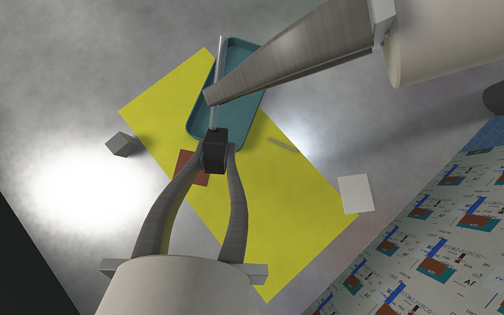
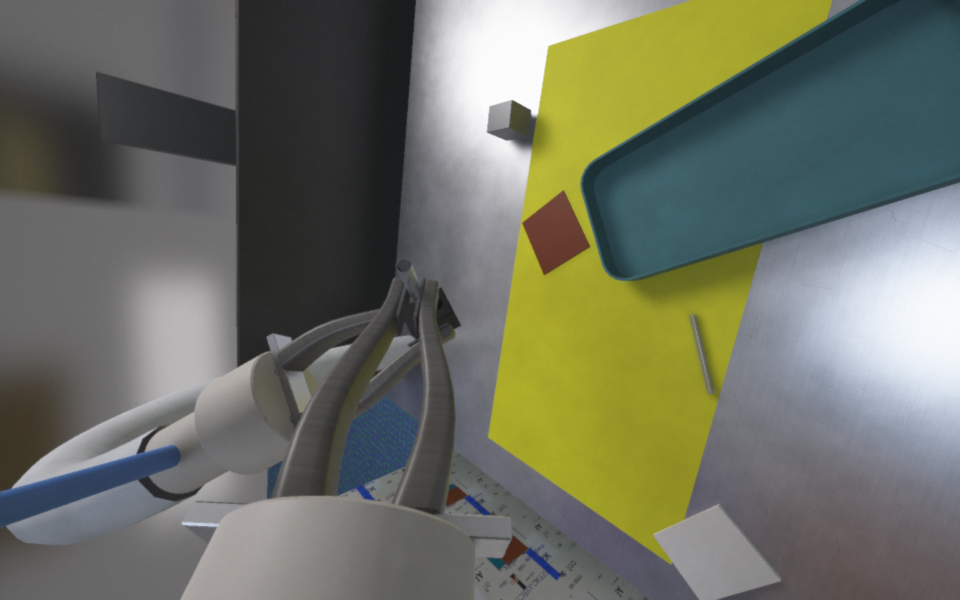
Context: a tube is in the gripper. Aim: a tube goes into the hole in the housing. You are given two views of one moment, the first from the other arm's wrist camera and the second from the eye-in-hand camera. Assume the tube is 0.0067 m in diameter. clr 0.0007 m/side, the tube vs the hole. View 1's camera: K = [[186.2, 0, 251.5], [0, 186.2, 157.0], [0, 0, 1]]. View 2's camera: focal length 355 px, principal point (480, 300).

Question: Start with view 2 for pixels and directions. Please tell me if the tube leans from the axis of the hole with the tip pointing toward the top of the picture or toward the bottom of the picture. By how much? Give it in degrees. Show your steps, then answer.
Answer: Tip at (420, 303)
50 mm back along its center line: (410, 280)
If it were straight, that would be at (396, 272)
The difference has a component of 7.7 px toward the bottom of the picture
At about 1.94 px/mm, that's 7.7 / 1.94 = 4.0 mm
Its back end leans asin(4.0 / 50) = 5° that way, so its tip points toward the top of the picture
Final answer: up, 5°
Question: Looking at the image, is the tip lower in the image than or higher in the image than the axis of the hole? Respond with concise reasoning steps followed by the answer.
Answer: Tip at (420, 303), hole at (436, 303)
Gap along the axis ≈ 6.4 mm
Pushed straight in, it lands at (423, 306)
Its miss has a component of 2.5 px toward the bottom of the picture
Scale that way ≈ 1.51 px/mm
Offset = 2.5 / 1.51 = 1.7 mm
Final answer: lower
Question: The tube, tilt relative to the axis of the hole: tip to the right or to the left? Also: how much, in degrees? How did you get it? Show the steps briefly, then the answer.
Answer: Tip at (420, 303)
50 mm back along its center line: (410, 280)
If it were straight, that would be at (396, 272)
The difference has a component of 13.9 px to the right
At about 2.04 px/mm, that's 13.9 / 2.04 = 6.8 mm
Its back end leans asin(6.8 / 50) = 8° that way, so its tip points to the left
Final answer: left, 8°
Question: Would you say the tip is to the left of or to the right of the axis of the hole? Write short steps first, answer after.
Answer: Tip at (420, 303), hole at (436, 303)
Gap along the axis ≈ 6.4 mm
Pushed straight in, it lands at (423, 306)
Its miss has a component of 13.0 px to the left
Scale that way ≈ 1.56 px/mm
Offset = 13.0 / 1.56 = 8.3 mm
Final answer: left
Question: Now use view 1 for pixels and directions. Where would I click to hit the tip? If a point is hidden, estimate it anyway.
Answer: (212, 128)
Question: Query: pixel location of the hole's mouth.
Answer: (216, 130)
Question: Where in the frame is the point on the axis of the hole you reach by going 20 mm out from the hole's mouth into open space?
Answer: (216, 110)
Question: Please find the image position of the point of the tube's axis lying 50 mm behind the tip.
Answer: (219, 69)
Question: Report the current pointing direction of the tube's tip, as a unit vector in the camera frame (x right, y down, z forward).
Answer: [-0.22, 0.84, 0.50]
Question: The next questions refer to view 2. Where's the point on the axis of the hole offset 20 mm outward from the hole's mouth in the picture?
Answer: (429, 293)
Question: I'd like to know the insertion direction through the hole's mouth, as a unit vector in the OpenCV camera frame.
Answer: [0.08, 0.31, 0.95]
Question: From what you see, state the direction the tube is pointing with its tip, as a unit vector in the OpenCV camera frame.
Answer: [-0.06, 0.23, 0.97]
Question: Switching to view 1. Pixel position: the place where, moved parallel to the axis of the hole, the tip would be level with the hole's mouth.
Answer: (212, 134)
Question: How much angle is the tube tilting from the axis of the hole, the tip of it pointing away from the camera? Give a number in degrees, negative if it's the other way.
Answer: -4
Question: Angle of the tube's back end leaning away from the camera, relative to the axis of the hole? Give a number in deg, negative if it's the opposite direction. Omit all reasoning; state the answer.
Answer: 4
